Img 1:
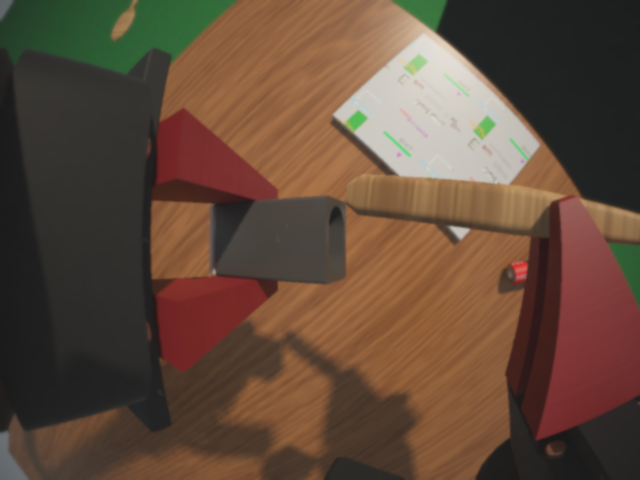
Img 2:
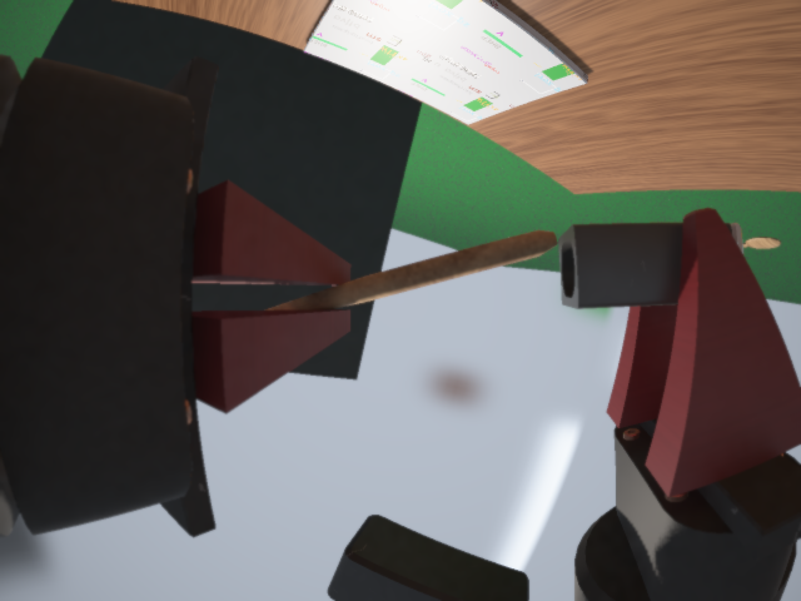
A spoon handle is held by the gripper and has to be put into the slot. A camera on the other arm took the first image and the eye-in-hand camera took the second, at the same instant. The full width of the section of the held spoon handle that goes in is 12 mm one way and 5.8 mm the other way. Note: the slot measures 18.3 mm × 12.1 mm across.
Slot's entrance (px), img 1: (336, 240)
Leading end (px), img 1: (349, 193)
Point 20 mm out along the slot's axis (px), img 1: (411, 240)
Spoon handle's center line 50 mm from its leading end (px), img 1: (527, 211)
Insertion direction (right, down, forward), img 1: [-0.92, 0.00, 0.39]
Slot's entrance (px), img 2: (567, 269)
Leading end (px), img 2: (552, 239)
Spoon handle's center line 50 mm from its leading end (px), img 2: (362, 290)
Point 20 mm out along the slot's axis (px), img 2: (476, 273)
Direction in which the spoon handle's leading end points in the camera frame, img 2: [0.96, -0.25, -0.14]
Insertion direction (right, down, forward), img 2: [0.96, -0.04, -0.28]
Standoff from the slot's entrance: 1.0 mm
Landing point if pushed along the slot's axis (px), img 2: (556, 239)
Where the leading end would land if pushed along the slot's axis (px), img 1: (346, 194)
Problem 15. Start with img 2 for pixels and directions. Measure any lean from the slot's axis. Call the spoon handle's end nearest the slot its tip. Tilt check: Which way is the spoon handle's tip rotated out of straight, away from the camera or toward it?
The tip is rotated 9° away from the camera.
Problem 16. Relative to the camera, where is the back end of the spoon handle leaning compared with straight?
Toward the camera
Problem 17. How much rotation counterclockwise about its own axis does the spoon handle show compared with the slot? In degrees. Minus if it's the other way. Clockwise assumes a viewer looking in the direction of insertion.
1
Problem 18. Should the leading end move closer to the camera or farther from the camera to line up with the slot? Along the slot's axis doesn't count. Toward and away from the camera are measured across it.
Closer
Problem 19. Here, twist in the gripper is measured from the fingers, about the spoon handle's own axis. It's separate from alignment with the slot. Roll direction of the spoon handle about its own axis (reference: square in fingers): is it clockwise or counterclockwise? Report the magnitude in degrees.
Counterclockwise, 1°
